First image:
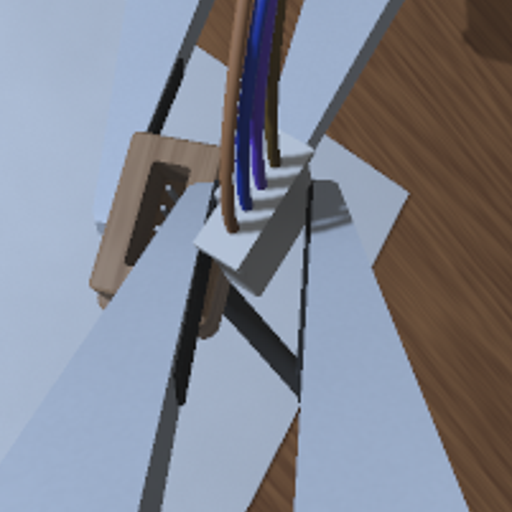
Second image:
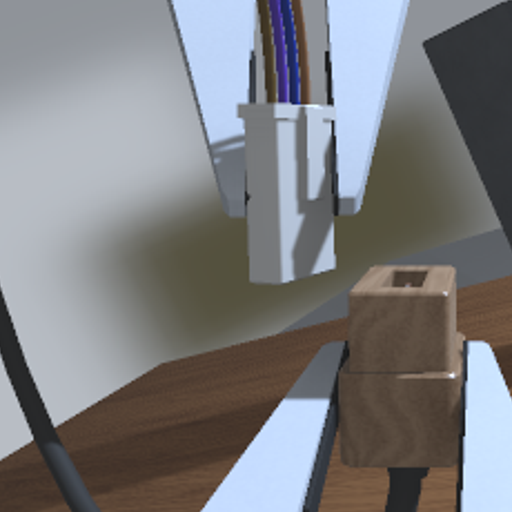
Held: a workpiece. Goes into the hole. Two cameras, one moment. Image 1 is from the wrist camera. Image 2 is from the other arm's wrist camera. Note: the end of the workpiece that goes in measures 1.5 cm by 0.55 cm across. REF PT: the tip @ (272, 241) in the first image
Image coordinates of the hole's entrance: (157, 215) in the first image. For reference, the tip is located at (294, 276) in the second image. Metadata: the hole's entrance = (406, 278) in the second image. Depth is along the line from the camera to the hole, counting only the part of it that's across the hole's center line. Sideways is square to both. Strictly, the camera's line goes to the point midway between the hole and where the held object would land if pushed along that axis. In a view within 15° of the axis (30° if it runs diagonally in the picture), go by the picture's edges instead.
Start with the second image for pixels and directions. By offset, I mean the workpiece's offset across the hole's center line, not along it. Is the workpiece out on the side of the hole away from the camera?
Yes
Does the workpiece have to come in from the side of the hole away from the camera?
Yes
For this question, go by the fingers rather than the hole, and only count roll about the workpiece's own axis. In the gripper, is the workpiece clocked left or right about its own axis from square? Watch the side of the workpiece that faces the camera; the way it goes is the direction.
Left
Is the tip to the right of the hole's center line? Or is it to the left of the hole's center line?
Left
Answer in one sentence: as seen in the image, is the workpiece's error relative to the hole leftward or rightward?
Its error is leftward.
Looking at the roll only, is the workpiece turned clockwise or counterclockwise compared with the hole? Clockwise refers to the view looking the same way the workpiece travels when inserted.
Clockwise
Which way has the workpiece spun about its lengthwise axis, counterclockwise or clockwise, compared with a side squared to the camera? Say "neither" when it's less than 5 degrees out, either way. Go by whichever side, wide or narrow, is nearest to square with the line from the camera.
Clockwise
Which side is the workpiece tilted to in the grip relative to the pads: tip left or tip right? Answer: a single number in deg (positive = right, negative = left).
0
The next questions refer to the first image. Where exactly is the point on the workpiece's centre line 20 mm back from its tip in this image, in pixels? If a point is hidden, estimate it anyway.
(258, 205)
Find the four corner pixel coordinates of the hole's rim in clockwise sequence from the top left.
(152, 160), (191, 167), (163, 272), (122, 264)
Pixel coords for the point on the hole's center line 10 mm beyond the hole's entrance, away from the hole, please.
(143, 196)
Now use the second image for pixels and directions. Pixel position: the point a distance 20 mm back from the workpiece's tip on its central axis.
(290, 139)
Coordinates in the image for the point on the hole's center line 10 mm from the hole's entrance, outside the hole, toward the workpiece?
(405, 210)
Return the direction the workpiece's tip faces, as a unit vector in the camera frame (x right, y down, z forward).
[0.00, 0.99, 0.13]
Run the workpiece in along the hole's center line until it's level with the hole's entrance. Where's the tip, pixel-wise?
(294, 277)
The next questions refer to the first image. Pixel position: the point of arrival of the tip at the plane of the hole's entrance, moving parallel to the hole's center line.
(272, 241)
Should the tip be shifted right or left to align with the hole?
Left
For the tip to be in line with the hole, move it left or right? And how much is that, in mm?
Left, 11.5 mm
